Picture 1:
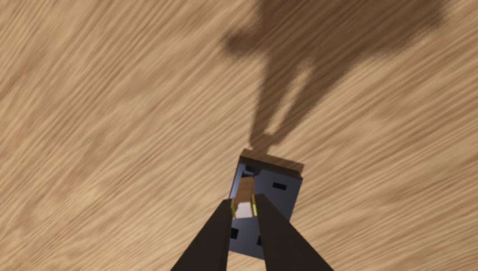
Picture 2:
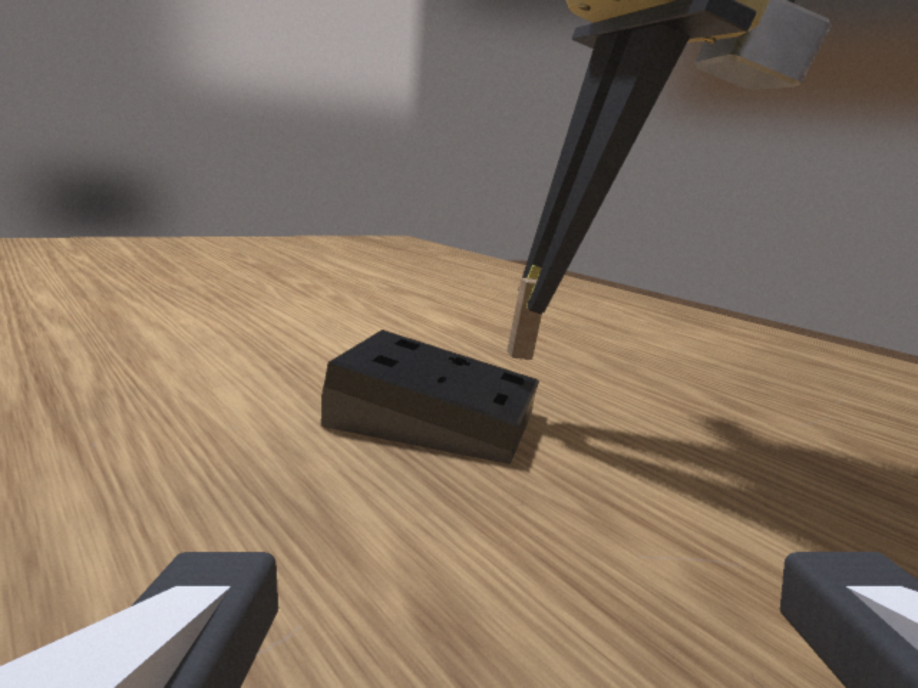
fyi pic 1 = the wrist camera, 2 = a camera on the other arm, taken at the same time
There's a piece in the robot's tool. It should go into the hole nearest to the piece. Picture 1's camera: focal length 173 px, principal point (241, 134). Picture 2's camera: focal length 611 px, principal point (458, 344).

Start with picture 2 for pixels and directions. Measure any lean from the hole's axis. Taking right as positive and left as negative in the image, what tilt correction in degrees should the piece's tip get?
-4°
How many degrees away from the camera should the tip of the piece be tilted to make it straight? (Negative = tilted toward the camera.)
3°
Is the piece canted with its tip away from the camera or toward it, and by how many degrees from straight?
Tip toward the camera, 3°
